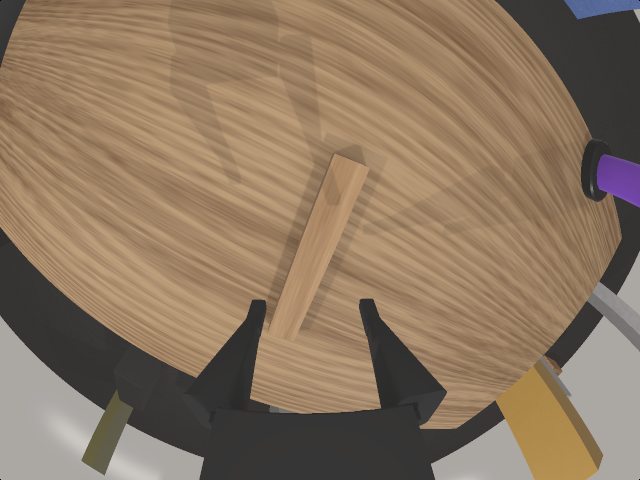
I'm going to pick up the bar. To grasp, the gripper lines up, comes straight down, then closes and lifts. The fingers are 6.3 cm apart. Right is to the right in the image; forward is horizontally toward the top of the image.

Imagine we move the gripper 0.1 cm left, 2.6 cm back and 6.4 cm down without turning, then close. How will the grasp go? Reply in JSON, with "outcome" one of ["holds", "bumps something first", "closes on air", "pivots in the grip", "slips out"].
{"outcome": "holds"}

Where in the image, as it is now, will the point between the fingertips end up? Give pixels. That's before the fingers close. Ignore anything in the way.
(311, 285)
